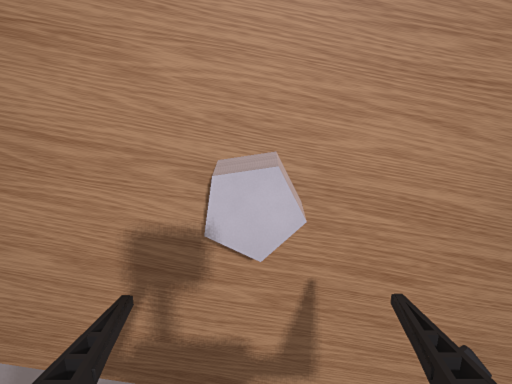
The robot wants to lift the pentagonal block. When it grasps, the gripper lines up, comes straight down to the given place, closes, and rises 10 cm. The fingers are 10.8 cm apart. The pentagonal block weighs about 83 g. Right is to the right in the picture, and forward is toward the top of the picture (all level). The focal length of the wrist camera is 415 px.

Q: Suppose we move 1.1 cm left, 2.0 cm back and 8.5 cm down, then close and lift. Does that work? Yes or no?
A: No
